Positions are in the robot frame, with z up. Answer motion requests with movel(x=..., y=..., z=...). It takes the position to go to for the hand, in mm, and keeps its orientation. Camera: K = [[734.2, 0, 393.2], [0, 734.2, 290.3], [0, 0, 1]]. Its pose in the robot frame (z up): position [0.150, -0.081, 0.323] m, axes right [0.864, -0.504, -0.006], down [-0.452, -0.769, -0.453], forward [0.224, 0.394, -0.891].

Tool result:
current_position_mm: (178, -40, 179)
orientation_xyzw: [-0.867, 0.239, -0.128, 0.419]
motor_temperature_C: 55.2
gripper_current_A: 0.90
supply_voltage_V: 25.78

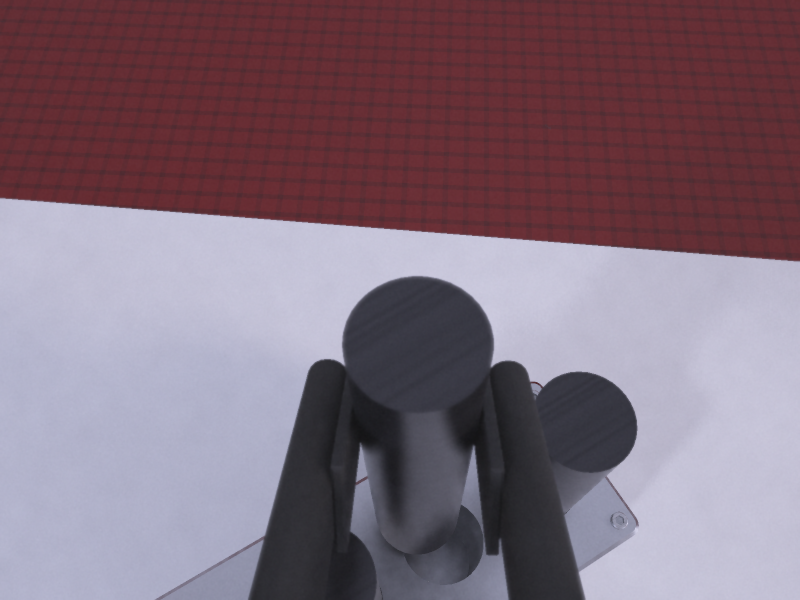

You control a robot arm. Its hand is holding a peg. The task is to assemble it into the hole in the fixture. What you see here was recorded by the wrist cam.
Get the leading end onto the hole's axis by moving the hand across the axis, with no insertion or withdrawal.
movel(x=181, y=-50, z=179)

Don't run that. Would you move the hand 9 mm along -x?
movel(x=169, y=-40, z=179)
